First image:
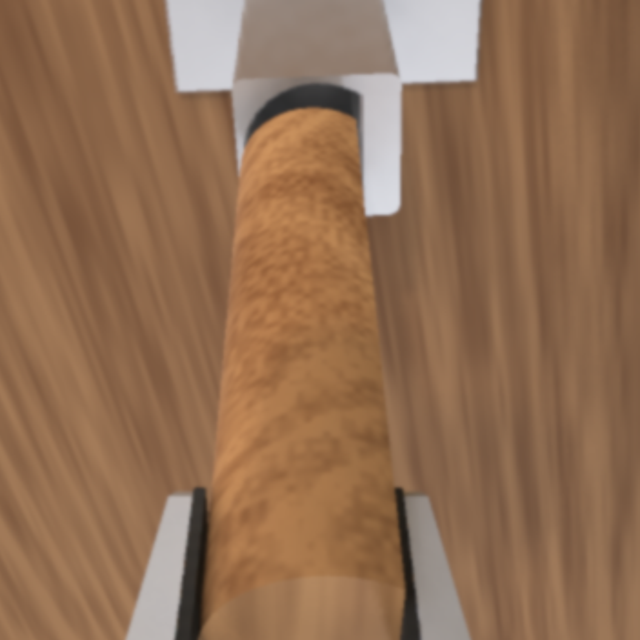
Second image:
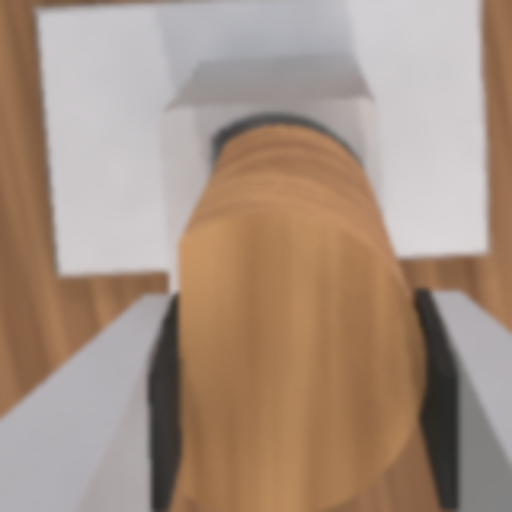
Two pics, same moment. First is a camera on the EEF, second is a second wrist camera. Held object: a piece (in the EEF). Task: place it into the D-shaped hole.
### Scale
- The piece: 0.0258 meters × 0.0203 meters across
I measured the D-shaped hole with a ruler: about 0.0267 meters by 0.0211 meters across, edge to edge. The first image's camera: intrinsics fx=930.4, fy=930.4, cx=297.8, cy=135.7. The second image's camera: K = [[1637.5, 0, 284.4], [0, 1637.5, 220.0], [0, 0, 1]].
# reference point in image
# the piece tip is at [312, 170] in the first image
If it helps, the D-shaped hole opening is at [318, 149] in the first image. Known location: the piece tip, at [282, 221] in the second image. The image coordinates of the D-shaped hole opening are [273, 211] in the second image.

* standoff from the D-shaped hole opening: 7.2 mm
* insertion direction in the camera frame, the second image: [0.01, -0.18, 0.98]
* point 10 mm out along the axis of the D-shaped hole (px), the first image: [319, 178]

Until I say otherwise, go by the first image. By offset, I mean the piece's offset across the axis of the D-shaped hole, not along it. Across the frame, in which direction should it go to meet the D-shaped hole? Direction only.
right

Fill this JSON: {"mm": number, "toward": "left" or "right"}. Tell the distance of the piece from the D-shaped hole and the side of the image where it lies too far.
{"mm": 1.2, "toward": "left"}

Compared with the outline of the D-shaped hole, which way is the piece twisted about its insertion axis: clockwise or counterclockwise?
It's twisted clockwise.

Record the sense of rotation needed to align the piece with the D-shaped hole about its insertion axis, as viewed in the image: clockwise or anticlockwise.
anticlockwise
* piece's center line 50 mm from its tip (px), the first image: [318, 383]
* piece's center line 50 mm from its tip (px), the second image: [276, 289]
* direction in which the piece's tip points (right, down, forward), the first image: [0.00, -0.54, 0.84]
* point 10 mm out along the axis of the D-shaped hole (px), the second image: [272, 225]
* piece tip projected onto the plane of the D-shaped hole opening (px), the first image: [312, 149]

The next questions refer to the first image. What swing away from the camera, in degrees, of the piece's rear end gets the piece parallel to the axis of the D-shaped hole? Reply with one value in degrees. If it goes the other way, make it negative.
-2.4
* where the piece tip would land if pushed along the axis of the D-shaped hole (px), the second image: [282, 211]
